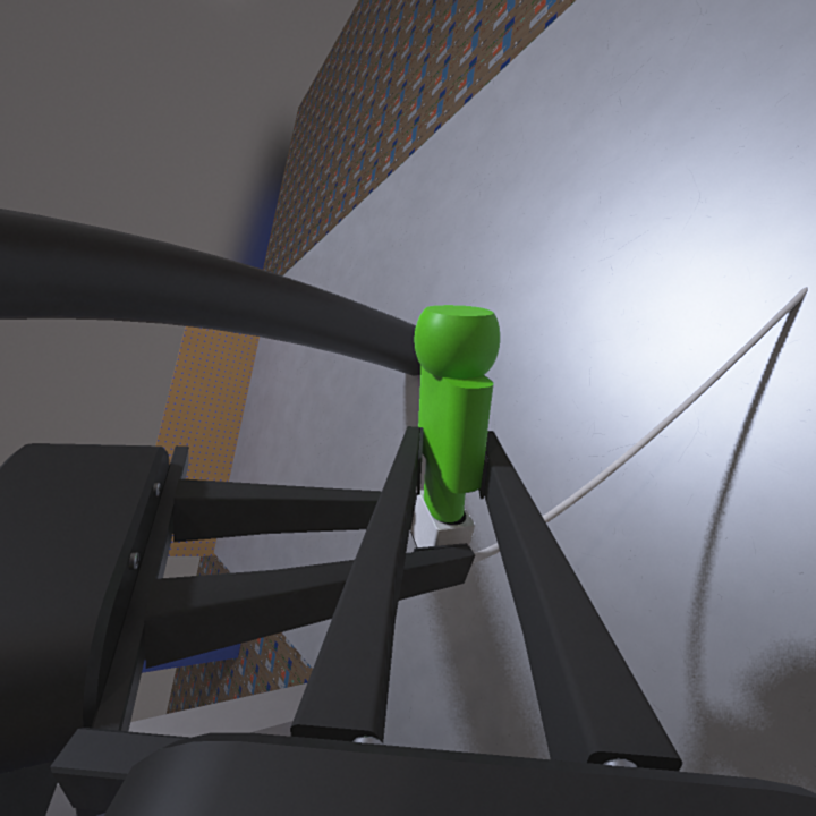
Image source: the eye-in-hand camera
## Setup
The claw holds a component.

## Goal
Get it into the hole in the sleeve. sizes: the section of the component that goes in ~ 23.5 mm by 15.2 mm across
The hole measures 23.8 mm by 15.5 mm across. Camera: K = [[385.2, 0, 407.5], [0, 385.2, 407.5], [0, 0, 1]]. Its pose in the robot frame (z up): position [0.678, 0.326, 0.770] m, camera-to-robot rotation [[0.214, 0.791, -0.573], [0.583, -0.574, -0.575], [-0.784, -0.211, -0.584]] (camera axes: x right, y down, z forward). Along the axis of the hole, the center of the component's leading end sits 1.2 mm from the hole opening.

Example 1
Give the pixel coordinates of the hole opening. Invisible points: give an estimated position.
[445, 507]
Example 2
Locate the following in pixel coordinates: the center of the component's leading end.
[442, 506]
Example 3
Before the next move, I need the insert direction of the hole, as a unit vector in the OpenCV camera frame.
[-0.15, 0.90, 0.41]
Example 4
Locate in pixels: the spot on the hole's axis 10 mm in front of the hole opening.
[449, 489]
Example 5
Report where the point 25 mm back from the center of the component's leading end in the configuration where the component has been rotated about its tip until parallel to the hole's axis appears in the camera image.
[453, 459]
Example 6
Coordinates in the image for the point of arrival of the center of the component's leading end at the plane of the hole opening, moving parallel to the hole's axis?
[442, 508]
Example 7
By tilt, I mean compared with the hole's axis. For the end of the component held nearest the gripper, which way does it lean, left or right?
left
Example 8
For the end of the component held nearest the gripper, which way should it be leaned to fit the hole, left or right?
right
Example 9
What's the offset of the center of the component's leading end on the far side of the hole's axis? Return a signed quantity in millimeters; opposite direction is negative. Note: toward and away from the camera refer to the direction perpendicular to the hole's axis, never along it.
-2
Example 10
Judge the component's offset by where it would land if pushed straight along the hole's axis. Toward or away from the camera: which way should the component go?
Away from the camera
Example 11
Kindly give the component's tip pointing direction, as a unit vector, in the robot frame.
[0.50, -0.77, -0.40]
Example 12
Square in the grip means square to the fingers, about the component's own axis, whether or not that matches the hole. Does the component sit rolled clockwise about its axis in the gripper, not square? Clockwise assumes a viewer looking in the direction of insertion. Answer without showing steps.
no
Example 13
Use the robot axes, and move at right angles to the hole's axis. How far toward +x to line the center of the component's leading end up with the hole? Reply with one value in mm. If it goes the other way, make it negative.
-1
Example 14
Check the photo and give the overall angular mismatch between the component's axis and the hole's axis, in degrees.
7
